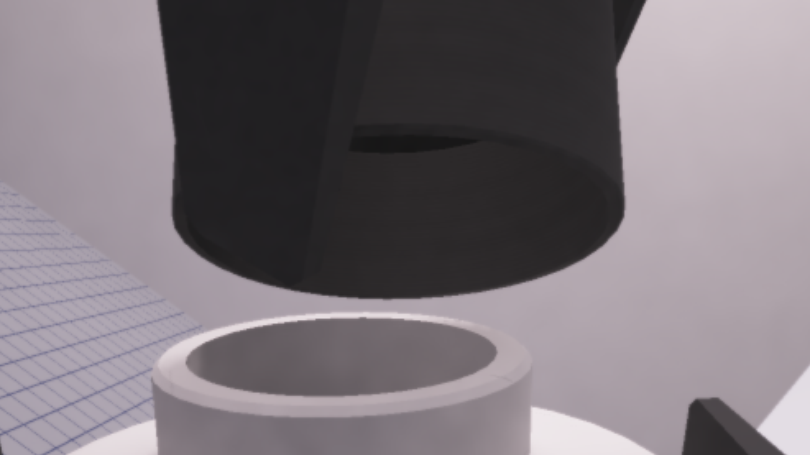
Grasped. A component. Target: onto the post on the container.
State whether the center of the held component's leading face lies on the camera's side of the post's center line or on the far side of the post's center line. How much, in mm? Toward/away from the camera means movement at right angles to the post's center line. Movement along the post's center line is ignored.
camera's side, 2.6 mm
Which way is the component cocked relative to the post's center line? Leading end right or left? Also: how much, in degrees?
left, 1 degree
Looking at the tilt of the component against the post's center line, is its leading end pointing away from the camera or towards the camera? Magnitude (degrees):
towards, 29 degrees
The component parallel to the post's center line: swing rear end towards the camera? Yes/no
yes
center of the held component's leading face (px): (395, 232)
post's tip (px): (341, 351)
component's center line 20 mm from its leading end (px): (394, 56)
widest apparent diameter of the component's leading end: 452 px
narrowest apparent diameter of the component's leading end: 173 px
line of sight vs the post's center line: 76 degrees
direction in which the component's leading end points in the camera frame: [-0.01, 0.97, -0.23]
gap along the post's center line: 13.1 mm
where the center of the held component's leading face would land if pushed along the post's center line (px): (398, 355)
